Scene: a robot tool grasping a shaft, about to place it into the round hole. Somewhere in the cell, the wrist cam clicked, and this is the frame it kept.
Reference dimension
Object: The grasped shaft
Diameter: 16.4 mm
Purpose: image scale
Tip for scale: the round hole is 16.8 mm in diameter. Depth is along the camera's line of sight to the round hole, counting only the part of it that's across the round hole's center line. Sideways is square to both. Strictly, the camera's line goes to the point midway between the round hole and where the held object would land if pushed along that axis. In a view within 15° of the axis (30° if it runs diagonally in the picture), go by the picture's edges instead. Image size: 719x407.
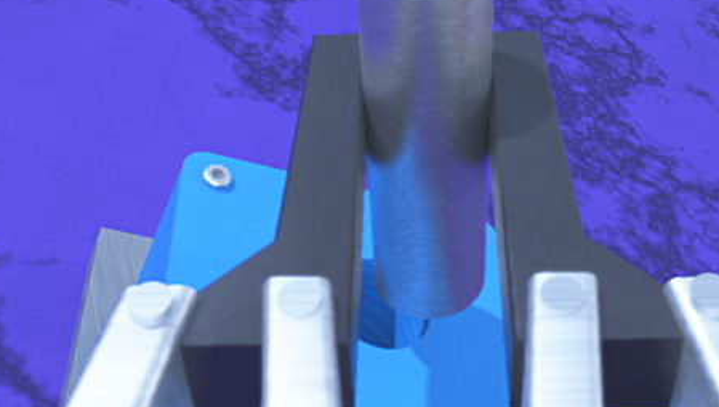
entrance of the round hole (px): [379, 302]
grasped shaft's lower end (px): [429, 274]
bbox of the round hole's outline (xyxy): [328, 259, 429, 349]
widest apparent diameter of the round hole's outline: 109 px
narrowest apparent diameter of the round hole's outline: 81 px
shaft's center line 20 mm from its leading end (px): [428, 178]
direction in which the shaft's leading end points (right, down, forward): [0.02, 0.78, 0.63]
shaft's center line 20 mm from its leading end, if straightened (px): [485, 186]
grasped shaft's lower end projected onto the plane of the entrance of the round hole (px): [403, 316]
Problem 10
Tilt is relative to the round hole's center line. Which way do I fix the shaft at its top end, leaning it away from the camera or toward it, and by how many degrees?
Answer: Away from the camera, 10°
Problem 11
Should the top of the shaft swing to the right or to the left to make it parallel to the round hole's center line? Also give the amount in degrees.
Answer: 21 degrees right
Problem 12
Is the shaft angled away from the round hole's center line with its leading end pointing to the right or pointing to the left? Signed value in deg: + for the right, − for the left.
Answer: 21
